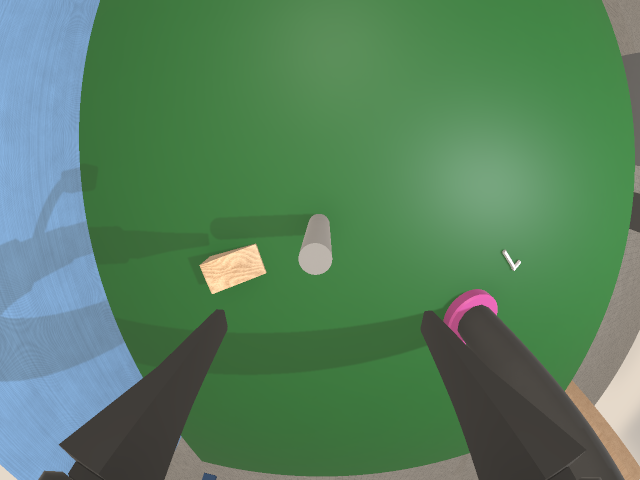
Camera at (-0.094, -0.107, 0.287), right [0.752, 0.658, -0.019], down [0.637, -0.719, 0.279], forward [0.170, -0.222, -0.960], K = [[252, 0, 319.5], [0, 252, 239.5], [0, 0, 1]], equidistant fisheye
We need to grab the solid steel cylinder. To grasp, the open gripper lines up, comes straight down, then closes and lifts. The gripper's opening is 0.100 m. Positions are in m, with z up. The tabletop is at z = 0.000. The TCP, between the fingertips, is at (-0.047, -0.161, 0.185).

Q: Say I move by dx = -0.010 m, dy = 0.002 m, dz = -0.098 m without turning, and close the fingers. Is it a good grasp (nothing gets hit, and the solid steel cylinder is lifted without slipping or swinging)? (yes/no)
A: yes

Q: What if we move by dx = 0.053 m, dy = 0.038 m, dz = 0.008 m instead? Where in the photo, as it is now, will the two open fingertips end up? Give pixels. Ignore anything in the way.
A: (355, 343) and (518, 323)

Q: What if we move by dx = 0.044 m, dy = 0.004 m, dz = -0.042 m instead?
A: (302, 318) and (440, 314)
